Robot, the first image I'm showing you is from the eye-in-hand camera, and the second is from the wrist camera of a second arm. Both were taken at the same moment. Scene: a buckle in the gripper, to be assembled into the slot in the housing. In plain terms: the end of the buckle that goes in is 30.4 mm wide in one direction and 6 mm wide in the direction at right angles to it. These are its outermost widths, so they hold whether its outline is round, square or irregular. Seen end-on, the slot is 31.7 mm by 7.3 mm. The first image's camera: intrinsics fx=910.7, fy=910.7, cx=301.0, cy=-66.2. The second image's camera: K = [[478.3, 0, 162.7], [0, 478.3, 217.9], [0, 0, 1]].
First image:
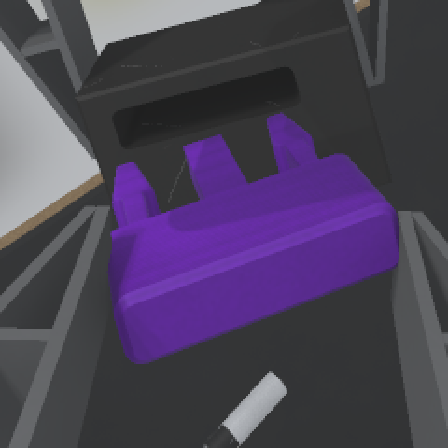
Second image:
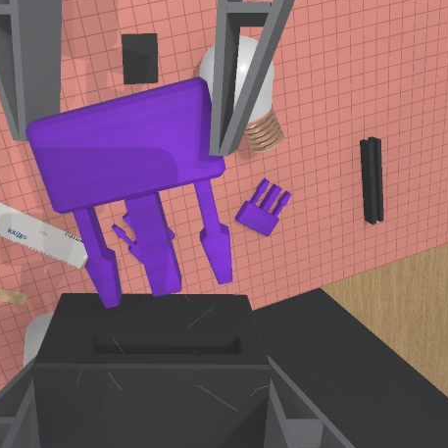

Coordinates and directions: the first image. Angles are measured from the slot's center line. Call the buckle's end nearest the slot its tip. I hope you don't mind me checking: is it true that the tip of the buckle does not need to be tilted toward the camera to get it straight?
No
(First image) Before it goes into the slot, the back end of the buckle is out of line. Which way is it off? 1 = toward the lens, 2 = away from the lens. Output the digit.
1
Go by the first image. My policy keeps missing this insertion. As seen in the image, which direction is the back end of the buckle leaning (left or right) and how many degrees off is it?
Right, 13.6 degrees
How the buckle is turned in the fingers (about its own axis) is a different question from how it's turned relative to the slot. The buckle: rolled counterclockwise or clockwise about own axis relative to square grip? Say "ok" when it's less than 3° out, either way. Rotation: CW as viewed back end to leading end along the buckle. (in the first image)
Counterclockwise
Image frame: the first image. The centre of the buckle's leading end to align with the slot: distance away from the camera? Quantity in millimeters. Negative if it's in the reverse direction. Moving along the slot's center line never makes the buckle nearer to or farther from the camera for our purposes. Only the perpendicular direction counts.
-3.1
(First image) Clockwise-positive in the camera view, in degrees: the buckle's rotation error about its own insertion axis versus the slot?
2.5°
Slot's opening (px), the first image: x=206, y=108
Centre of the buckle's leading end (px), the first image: x=205, y=156
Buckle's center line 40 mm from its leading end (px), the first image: x=266, y=284
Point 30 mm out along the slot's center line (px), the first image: x=189, y=194
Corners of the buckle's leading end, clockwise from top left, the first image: x=115, y=167, x=283, y=112, x=291, y=146, x=125, y=202
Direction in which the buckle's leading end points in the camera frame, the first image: [-0.27, -0.13, 0.95]
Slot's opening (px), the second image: x=167, y=343
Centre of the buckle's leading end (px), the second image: x=168, y=288
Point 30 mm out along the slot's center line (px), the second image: x=169, y=211
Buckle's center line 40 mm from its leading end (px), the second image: x=114, y=101
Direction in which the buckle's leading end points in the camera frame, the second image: [0.25, 0.91, 0.33]
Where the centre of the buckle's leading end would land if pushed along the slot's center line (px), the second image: x=167, y=334
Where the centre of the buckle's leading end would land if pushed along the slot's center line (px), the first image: x=211, y=126
